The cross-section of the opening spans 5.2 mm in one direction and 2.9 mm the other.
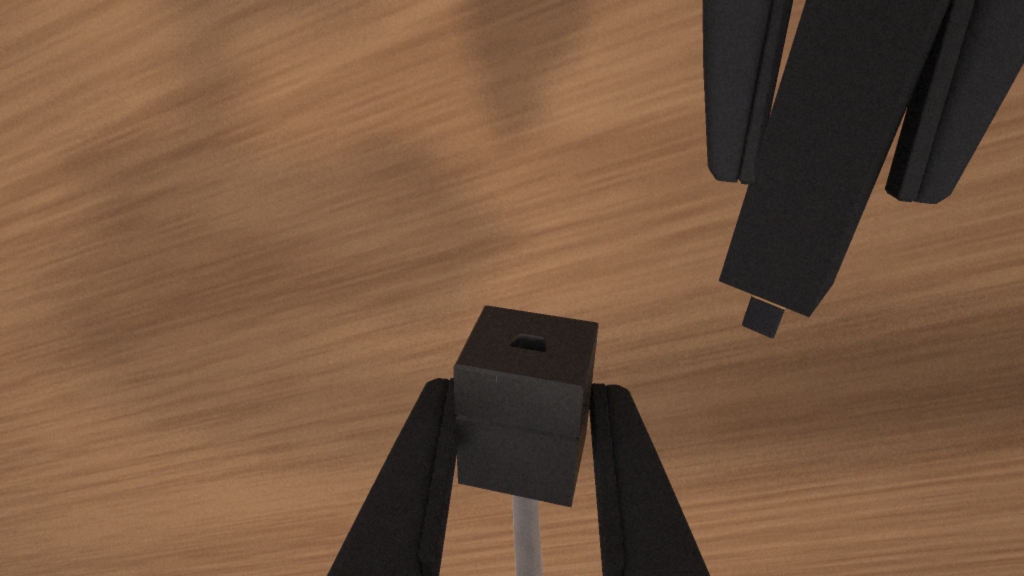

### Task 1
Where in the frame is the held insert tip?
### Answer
(759,328)
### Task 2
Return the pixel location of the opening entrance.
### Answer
(529,342)
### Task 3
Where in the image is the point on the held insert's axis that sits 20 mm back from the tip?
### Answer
(806,201)
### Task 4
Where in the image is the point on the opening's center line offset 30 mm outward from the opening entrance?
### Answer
(538,133)
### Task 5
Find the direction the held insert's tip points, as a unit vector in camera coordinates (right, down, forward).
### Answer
[-0.10, 0.85, 0.51]
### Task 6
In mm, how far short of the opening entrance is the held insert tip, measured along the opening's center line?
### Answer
0.3 mm
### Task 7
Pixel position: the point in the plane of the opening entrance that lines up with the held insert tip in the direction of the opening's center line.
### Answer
(759,330)
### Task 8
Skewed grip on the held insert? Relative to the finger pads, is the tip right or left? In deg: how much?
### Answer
4 degrees left
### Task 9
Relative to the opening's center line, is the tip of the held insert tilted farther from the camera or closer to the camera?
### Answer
Closer
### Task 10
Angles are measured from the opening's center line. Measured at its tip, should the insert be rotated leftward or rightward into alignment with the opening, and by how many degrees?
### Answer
Rightward, 4°
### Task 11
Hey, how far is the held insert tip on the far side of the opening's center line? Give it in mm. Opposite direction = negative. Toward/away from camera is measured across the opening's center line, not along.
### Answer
12.3
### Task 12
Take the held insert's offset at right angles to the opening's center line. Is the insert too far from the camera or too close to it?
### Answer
Too far from the camera, by 12.3 mm.
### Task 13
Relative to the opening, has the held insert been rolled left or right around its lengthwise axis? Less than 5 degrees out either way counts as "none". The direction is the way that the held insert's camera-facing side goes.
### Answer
Left
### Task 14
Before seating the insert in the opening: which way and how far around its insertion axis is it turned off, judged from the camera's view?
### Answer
clockwise 24°
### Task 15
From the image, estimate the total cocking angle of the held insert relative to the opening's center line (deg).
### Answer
5
